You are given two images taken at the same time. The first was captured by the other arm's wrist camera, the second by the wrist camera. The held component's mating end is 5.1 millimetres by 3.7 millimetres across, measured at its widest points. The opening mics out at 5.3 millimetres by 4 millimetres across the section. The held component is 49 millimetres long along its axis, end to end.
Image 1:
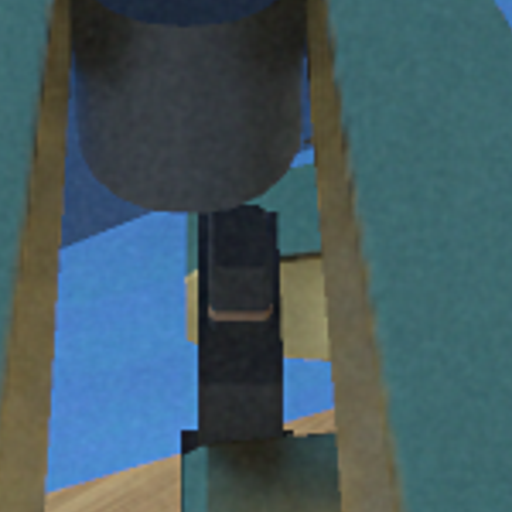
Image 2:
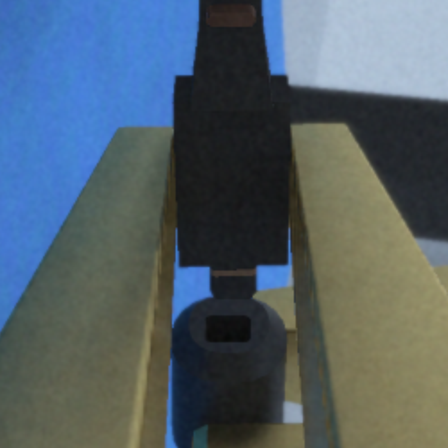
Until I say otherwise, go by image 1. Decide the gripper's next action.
Move the held component 2 mm to the left and 1 mm away from the viewer. Then guide it straight in.
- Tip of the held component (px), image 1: (239, 236)
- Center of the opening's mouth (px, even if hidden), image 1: (204, 135)
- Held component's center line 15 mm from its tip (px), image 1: (238, 390)
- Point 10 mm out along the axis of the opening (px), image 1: (204, 251)
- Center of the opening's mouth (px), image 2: (227, 328)
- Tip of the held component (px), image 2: (233, 288)
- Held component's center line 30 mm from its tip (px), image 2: (231, 51)
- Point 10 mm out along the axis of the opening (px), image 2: (228, 259)
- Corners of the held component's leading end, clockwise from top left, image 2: (214, 278), (252, 277), (253, 298), (214, 299)
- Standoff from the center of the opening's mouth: 8 mm
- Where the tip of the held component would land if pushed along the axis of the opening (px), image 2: (232, 343)
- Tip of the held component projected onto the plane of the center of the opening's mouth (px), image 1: (240, 143)
